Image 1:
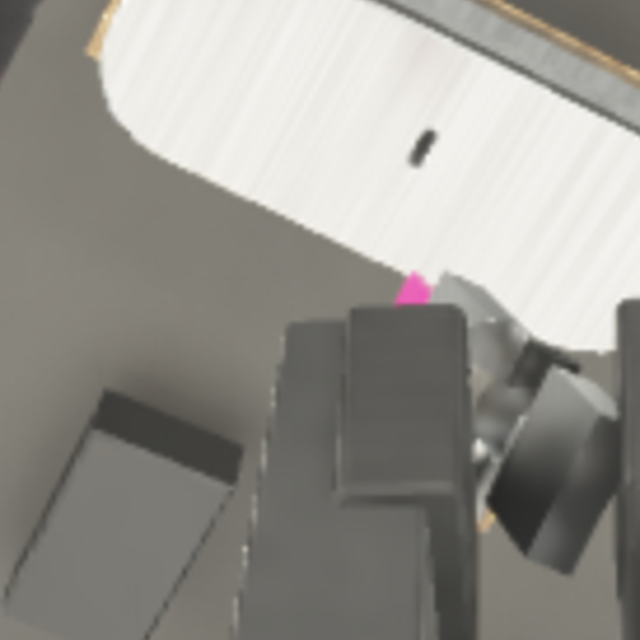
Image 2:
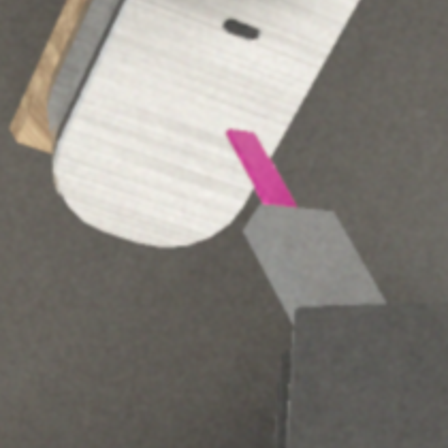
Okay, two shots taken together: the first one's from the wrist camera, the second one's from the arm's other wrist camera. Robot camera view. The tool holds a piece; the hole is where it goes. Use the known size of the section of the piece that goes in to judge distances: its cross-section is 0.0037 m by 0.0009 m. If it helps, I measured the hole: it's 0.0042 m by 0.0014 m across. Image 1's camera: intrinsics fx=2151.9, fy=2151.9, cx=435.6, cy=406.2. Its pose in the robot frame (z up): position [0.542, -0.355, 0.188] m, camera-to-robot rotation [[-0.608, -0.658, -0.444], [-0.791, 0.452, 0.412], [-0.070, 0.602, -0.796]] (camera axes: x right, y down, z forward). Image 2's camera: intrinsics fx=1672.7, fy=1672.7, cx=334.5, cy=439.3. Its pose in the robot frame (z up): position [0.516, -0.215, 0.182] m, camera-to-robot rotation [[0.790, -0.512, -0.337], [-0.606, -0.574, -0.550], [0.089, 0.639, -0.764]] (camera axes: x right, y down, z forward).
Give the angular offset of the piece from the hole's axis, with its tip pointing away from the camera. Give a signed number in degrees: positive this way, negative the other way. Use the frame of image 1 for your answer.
16

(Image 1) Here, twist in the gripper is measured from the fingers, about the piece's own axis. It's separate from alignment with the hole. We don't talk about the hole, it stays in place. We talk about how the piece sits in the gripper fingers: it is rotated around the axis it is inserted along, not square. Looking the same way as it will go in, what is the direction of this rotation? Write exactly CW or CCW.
CW

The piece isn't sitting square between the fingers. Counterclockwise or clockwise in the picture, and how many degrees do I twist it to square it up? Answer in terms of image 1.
Counterclockwise, 29°

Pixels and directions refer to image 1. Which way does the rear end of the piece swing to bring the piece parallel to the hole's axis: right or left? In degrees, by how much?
13° left

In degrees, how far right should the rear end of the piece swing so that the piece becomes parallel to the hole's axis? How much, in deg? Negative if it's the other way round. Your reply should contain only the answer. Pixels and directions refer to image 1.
-13

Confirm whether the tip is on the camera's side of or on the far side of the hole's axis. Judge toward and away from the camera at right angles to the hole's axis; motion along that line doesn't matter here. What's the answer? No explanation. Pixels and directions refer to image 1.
far side

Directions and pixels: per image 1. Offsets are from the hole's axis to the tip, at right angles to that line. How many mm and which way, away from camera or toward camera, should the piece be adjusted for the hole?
3.2 mm toward the camera.
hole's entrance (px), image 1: (422, 148)
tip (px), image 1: (407, 290)
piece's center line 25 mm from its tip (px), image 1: (477, 371)
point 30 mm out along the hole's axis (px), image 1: (412, 308)
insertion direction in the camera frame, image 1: [0.02, -0.53, 0.85]
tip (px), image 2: (240, 133)
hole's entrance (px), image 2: (241, 30)
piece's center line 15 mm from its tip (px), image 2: (301, 243)
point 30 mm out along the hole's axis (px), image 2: (285, 186)
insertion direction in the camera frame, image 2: [-0.18, -0.67, 0.72]
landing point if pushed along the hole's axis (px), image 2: (212, 26)
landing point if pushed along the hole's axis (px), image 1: (415, 179)
